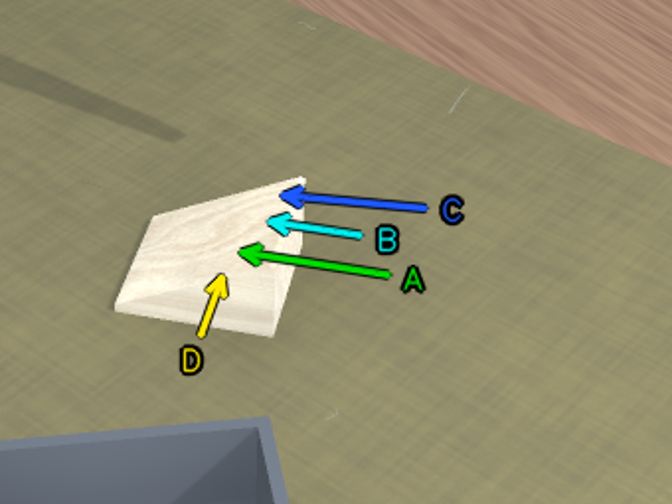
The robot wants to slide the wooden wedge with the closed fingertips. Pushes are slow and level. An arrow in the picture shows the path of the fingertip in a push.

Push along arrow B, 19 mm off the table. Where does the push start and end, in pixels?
From (359, 235) to (271, 222)

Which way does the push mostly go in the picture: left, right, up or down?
left

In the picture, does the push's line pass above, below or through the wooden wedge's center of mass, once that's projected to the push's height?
Above it

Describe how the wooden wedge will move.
It slides, and turns counterclockwise by about 20° (seen from above).
